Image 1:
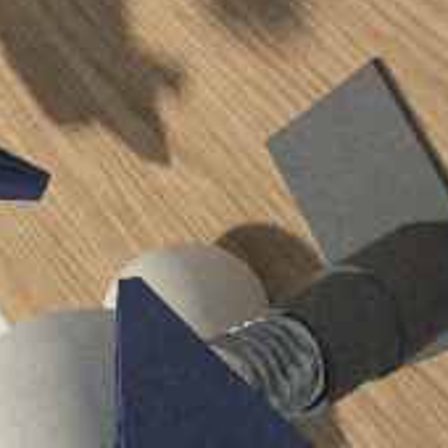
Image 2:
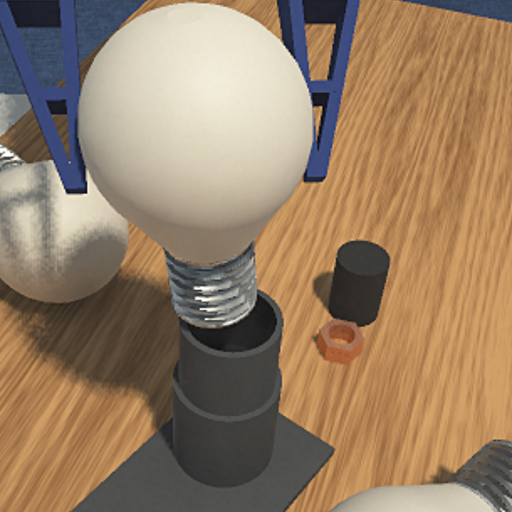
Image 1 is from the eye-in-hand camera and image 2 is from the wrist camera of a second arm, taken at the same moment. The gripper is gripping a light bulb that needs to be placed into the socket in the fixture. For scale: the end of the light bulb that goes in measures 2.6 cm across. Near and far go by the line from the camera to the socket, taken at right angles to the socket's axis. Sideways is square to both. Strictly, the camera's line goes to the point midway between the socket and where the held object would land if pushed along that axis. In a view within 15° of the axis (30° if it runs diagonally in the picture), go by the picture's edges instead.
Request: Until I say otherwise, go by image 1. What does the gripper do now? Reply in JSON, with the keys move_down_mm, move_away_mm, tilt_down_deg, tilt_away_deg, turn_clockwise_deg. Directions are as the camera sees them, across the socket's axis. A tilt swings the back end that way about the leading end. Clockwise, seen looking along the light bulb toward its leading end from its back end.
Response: {"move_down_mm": 0.5, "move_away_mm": 5.9, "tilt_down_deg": 4, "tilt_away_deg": 5, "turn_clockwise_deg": 0}

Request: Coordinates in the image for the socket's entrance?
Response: (285, 364)

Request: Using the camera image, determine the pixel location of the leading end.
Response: (284, 363)

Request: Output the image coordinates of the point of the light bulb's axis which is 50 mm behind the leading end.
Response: (124, 430)

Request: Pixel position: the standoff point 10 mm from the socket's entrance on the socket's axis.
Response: (257, 380)

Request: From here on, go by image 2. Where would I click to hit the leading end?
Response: (214, 299)

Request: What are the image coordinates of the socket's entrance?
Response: (231, 318)

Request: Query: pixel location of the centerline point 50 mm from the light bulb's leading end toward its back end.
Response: (200, 158)

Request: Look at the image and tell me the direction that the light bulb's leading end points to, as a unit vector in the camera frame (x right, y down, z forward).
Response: [0.03, 0.72, 0.69]

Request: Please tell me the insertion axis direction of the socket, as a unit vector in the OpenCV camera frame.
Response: [-0.07, 0.73, 0.68]

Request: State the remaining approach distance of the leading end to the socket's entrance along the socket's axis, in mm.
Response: 5.2 mm

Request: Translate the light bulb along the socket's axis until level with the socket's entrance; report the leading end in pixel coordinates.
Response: (214, 311)

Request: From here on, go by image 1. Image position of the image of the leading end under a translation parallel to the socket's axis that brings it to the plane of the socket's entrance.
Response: (298, 354)

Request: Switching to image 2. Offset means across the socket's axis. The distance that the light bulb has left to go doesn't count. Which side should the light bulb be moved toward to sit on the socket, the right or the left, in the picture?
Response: right

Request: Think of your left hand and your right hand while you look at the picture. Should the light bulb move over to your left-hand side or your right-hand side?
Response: It should move over to the right-hand side.
